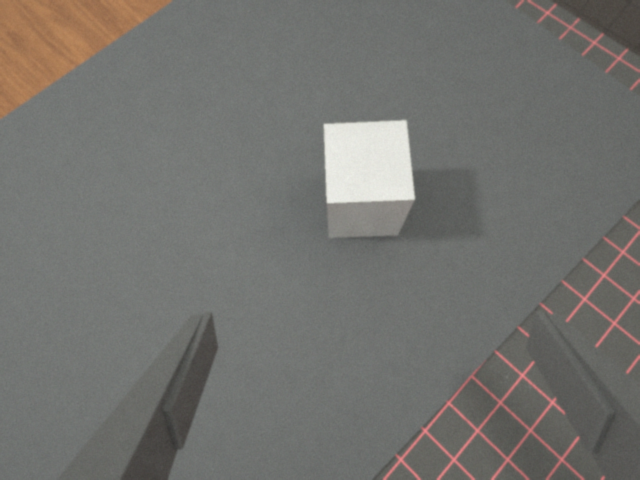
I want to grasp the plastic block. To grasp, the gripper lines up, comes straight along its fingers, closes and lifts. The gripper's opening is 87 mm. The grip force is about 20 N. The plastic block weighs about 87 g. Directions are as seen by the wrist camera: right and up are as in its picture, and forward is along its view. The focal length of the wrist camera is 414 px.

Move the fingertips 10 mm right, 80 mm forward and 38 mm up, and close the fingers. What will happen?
The fingers miss it, and close on air.

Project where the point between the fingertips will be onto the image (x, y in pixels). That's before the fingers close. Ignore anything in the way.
(371, 212)

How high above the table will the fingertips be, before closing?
53 mm
